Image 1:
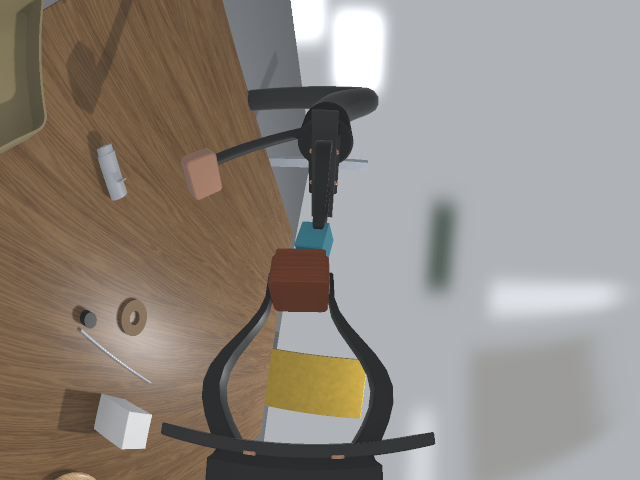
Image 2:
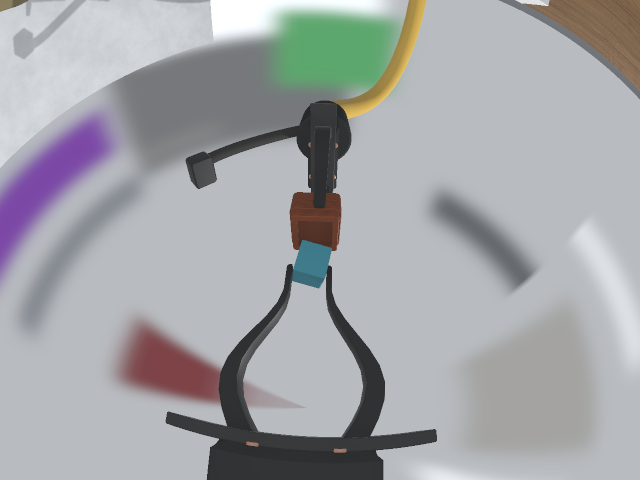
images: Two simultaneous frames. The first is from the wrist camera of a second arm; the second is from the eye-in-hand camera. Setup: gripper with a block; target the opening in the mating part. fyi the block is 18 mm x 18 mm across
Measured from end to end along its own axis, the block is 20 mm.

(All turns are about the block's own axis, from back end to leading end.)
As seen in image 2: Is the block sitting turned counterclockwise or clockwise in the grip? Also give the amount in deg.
10° clockwise
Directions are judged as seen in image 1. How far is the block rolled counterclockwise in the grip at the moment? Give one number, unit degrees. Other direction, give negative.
10
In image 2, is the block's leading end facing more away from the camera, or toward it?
Away
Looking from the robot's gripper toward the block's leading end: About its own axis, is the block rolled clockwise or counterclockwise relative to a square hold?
Clockwise
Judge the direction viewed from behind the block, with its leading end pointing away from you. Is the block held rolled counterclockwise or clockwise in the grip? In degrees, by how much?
10° clockwise
